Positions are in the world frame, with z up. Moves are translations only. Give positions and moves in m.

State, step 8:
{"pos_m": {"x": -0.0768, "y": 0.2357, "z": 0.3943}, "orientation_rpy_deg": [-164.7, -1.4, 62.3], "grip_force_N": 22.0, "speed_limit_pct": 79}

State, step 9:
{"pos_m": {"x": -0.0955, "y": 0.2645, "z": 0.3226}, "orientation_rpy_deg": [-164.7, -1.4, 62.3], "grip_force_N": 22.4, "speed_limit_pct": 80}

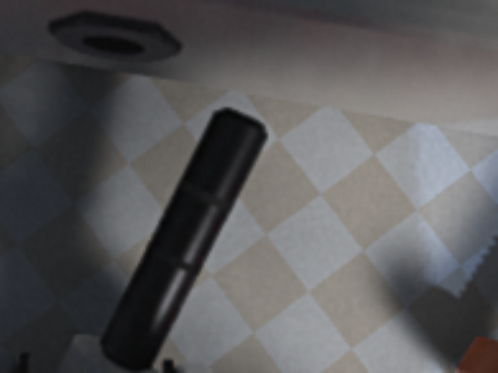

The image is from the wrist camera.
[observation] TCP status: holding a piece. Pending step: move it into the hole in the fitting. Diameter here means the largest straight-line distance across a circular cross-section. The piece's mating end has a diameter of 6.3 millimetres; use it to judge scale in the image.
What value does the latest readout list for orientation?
[-164.7, -1.4, 62.3]

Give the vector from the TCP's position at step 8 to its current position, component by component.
{"x": -0.0187, "y": 0.0288, "z": -0.0717}

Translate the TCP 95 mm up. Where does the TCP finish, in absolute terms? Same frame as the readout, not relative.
{"x": -0.0955, "y": 0.2645, "z": 0.4176}
